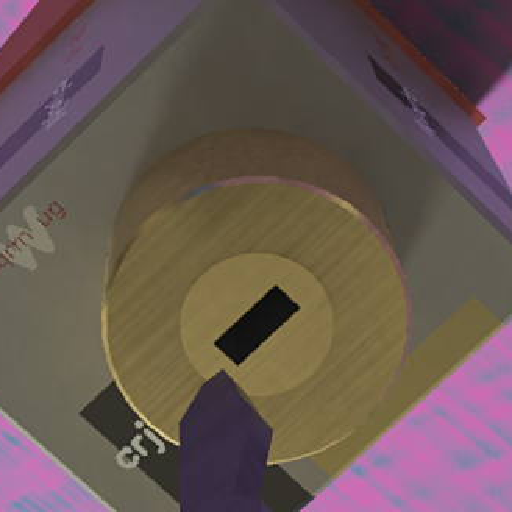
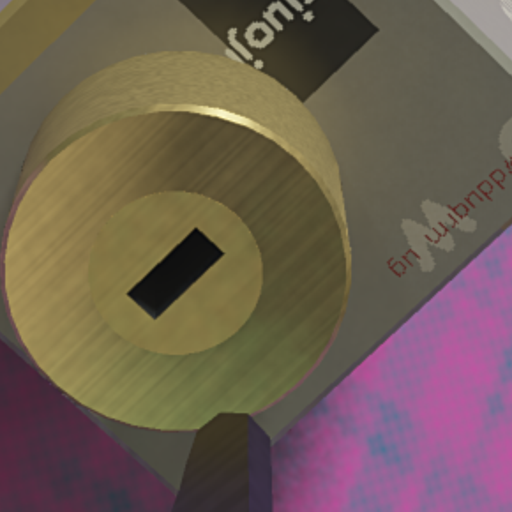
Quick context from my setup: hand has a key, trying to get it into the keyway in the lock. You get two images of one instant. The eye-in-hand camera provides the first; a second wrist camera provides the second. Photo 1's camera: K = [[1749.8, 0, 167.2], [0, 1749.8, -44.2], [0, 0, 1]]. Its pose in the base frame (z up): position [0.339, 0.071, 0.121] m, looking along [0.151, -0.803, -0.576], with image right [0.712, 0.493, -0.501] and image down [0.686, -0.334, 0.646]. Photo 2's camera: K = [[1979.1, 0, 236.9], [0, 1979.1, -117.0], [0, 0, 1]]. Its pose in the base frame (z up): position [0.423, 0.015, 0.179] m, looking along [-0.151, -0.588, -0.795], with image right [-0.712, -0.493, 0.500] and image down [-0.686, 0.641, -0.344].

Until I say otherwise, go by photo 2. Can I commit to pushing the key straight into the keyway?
No. Roll the key 5 degrees counterclockwise, as seen from its back end. Shift the key 3 mm left and 3 mm closer to the camera. Then guide it straight in.
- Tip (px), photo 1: [222, 386]
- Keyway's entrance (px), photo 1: [256, 325]
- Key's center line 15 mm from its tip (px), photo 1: [229, 497]
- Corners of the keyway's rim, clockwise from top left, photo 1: [212, 343], [275, 283], [301, 307], [237, 366]
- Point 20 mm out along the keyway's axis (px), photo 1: [270, 446]
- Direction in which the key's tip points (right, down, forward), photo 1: [0.00, -0.22, 0.98]
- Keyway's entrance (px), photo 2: [175, 273]
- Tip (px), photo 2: [219, 432]
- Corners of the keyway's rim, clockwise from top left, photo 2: [125, 293], [196, 226], [225, 253], [154, 320]
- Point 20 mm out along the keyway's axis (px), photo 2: [165, 407]
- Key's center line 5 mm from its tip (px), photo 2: [219, 473]
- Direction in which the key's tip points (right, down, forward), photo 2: [0.00, -0.22, 0.98]
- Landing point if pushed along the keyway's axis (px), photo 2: [222, 315]
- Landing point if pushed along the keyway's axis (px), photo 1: [215, 288]

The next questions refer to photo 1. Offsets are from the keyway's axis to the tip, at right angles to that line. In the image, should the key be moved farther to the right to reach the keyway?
Yes
